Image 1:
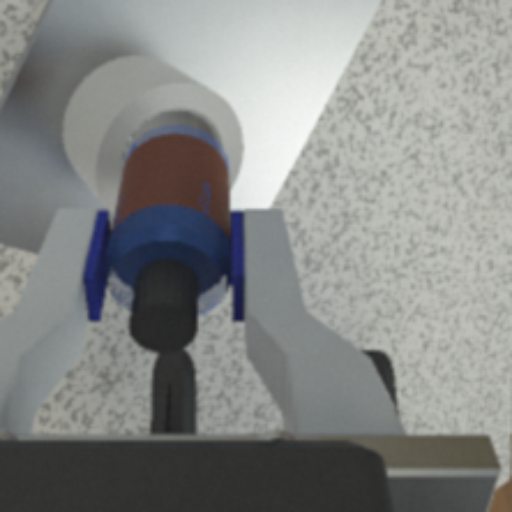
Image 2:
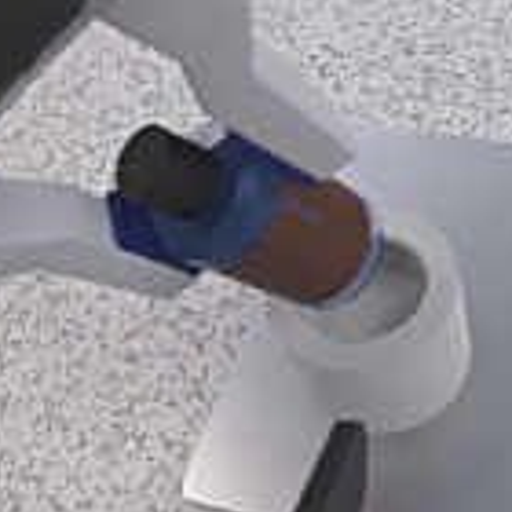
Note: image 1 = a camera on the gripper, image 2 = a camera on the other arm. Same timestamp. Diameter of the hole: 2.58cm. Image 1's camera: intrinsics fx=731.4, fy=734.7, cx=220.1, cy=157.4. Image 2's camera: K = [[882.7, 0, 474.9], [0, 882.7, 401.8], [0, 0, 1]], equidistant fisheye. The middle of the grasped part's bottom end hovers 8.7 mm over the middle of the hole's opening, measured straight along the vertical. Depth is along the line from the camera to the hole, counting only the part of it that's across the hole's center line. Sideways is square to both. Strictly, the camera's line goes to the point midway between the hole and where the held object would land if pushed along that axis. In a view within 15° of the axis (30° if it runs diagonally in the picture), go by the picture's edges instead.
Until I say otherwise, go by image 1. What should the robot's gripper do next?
Tilt the grasped part's tail end 26° toward the top of the picture and 12° to the far side, pivoting on its leading end. Move the grasped part 0.4 cm to the far side. Then guide it straight in.
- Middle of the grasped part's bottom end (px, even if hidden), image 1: (177, 165)
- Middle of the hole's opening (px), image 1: (173, 161)
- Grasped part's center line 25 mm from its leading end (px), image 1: (171, 231)
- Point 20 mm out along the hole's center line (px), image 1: (209, 192)
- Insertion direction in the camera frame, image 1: [-0.46, -0.35, 0.82]
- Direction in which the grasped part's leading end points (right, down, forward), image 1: [0.00, -0.54, 0.84]
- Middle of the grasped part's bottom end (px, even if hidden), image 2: (336, 252)
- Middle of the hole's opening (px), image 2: (360, 284)
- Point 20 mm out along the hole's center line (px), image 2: (340, 222)
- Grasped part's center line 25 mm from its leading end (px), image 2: (254, 213)
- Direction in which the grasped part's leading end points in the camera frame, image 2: [0.44, 0.14, 0.89]
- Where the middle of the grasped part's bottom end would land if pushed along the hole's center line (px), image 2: (344, 277)
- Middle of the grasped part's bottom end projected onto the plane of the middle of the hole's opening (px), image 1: (163, 152)
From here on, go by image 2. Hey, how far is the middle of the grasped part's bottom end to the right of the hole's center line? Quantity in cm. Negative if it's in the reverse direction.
-0.3
